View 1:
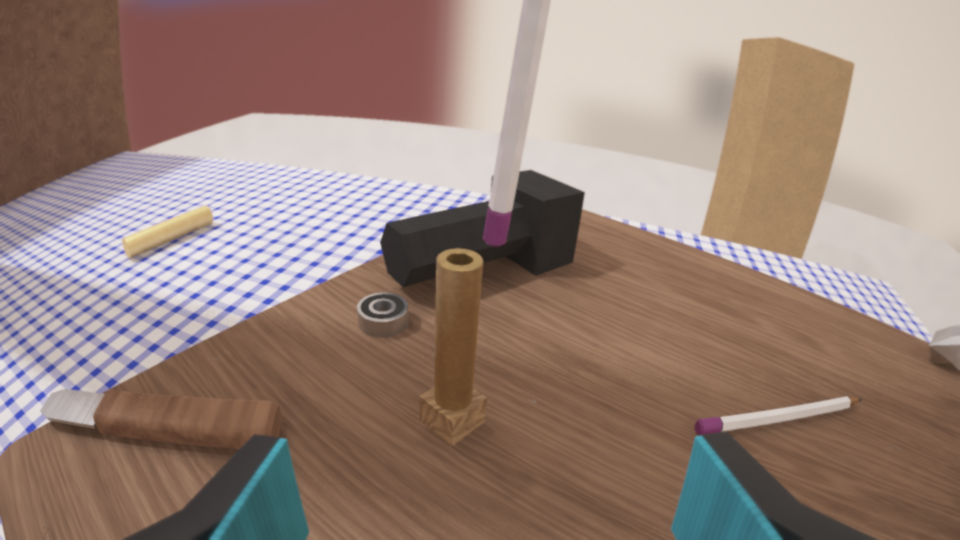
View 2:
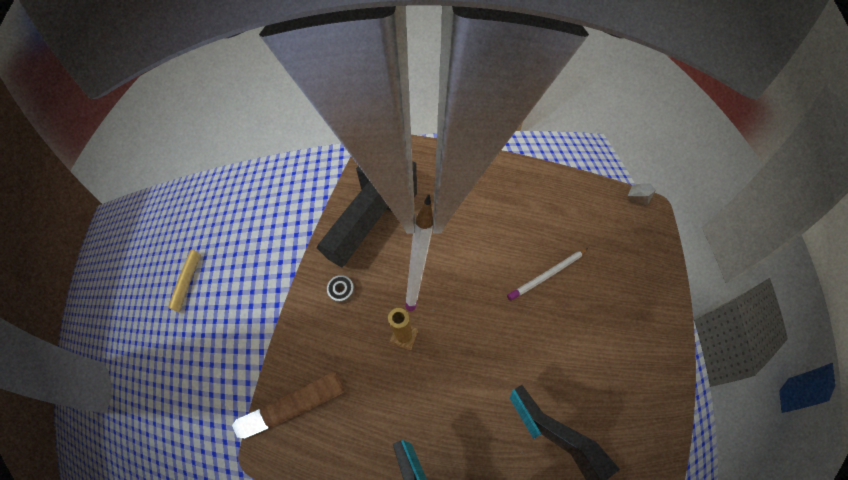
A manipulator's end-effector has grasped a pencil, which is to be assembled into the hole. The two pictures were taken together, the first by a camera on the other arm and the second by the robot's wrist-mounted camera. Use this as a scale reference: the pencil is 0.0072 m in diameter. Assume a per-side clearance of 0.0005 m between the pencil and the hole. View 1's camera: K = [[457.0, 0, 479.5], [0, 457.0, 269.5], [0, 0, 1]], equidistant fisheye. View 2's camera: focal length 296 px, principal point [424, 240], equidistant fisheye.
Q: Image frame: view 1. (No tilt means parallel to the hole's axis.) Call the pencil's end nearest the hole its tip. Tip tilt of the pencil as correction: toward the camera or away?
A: As correction, the tip should be tilted 2° toward the camera.

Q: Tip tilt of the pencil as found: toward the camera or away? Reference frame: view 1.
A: As found, the tip is tilted 2° away from the camera.

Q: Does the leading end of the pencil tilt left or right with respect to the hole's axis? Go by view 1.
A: Left

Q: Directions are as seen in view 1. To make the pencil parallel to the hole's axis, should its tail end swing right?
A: No

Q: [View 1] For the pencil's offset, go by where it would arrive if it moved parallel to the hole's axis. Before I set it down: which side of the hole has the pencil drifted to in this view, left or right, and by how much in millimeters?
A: Right, 10.1 millimeters

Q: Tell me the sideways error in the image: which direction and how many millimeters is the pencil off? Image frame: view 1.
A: Right, 10.1 mm

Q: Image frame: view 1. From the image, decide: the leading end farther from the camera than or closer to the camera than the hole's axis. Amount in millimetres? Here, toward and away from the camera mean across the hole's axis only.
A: Farther, 2.9 mm

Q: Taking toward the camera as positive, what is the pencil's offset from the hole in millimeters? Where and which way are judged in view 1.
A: -2.9 mm

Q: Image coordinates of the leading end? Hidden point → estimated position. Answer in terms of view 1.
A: [494, 242]

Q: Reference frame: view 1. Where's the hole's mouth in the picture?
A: [459, 258]

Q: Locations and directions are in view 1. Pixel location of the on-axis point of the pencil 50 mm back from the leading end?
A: [522, 81]

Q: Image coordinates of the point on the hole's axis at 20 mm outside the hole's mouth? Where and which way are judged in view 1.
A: [463, 197]

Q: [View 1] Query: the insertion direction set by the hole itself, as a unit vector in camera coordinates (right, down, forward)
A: [-0.07, 0.87, 0.49]

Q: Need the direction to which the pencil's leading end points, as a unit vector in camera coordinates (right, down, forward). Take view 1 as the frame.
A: [-0.14, 0.85, 0.51]

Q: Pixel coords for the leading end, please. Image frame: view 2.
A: [410, 306]

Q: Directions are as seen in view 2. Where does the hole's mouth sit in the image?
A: [398, 317]

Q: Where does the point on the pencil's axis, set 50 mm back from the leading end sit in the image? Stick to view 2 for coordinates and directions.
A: [415, 277]

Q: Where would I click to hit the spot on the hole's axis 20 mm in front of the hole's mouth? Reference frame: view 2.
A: [395, 309]

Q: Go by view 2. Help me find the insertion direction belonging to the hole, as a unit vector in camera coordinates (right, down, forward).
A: [0.00, 0.49, 0.87]

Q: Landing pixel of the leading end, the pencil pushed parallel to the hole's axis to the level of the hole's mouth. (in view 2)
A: [410, 308]

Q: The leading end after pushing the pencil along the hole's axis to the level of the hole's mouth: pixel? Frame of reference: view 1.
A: [492, 256]
